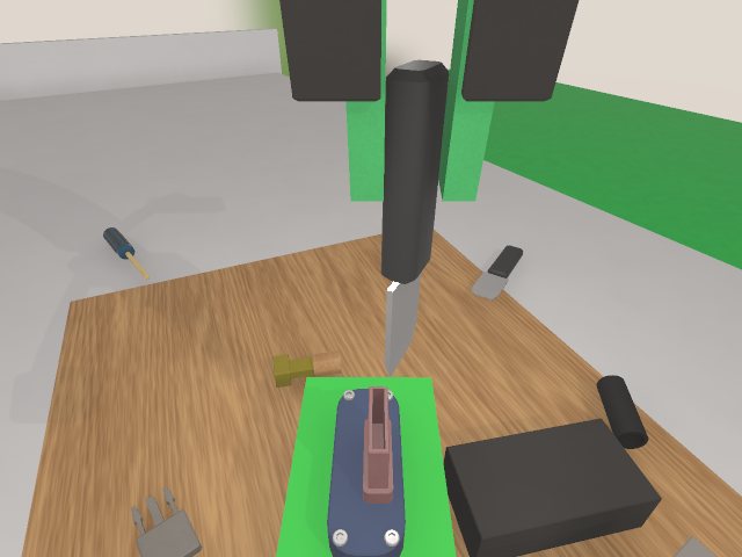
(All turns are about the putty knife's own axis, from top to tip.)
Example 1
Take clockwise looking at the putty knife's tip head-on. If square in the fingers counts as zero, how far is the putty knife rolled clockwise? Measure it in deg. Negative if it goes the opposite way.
-25
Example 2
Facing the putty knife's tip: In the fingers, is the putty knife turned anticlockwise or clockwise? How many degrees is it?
25° anticlockwise
